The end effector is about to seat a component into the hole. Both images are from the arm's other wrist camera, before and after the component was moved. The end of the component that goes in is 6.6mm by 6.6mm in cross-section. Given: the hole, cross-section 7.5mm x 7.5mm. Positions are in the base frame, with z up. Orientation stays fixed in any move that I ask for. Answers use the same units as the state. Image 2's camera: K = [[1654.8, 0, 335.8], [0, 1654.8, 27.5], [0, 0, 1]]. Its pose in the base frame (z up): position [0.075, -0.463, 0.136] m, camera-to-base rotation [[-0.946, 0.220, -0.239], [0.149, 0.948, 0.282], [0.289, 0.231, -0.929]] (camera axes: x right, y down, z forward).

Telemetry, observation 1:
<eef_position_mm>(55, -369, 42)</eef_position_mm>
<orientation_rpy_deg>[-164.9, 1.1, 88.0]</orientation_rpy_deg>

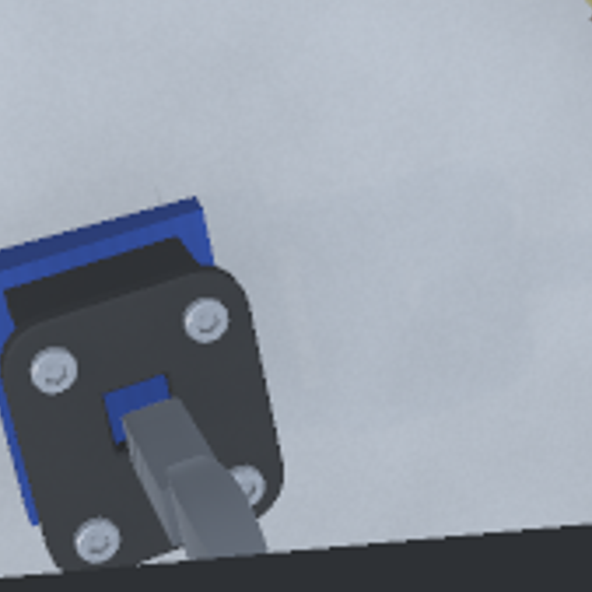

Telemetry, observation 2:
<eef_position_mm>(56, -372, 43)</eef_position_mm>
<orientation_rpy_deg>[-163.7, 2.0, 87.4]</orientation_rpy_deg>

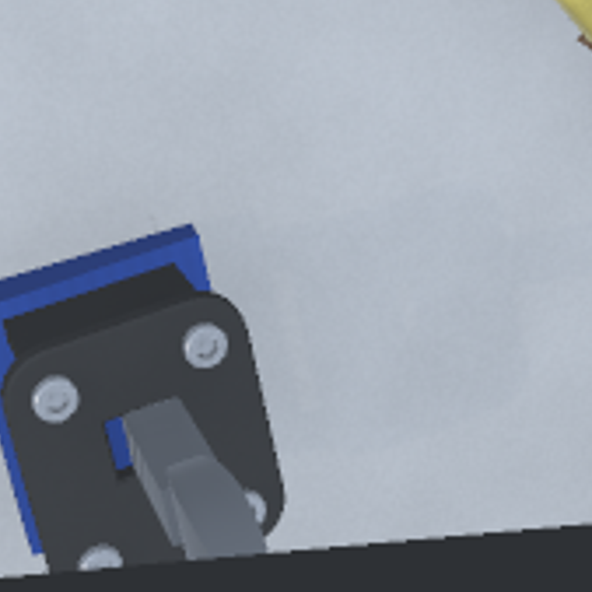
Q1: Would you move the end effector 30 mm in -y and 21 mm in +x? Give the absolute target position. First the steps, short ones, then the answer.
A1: Now at (56, -372, 43)
Move by (21, -30, 0)
x: 56 + 21 = 77
y: -372 - 30 = -402
z: 43 + 0 = 43
Answer: (77, -402, 43)
